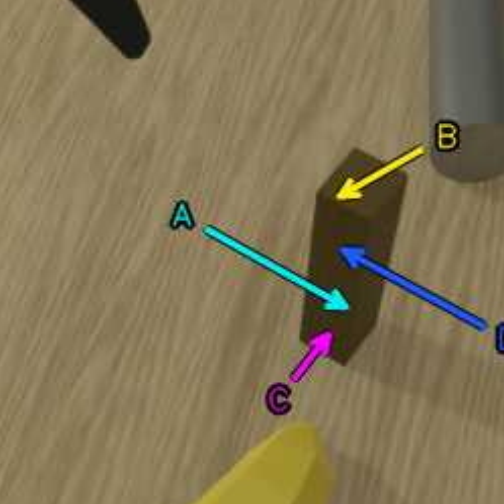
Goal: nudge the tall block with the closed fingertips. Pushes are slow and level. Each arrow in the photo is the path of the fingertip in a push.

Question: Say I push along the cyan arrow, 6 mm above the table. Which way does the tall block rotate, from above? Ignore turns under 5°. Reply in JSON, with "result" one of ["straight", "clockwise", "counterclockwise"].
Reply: {"result": "clockwise"}
